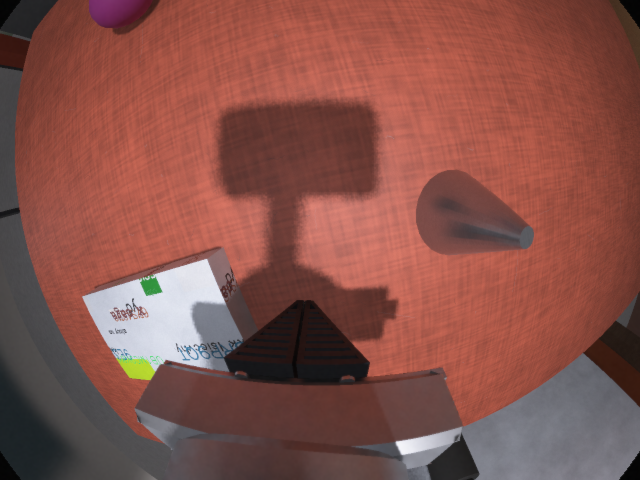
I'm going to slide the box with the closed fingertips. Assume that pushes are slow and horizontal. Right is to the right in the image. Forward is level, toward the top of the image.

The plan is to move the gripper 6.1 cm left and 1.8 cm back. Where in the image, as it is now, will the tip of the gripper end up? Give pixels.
[204, 326]

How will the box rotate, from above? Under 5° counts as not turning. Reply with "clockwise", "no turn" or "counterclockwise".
no turn
